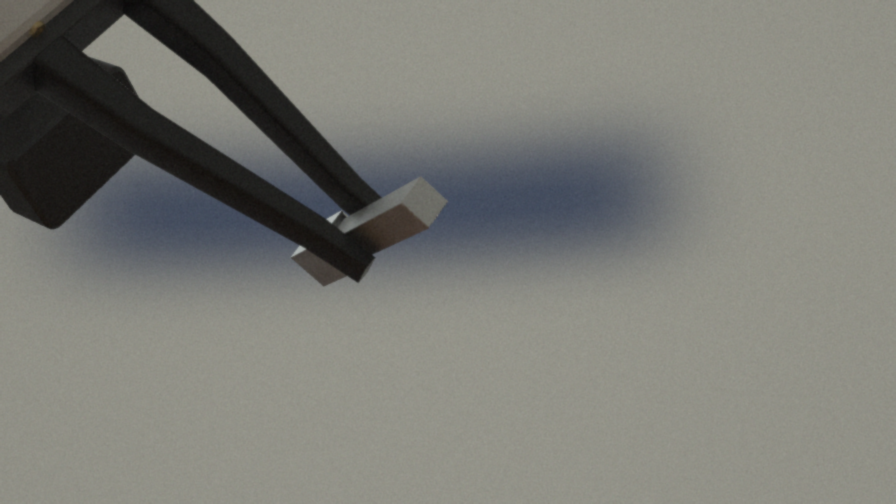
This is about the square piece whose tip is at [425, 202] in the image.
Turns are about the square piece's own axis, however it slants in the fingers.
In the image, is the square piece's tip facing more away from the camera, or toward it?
Toward

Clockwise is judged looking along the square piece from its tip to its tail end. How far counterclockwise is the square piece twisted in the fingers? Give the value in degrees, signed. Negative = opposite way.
+4
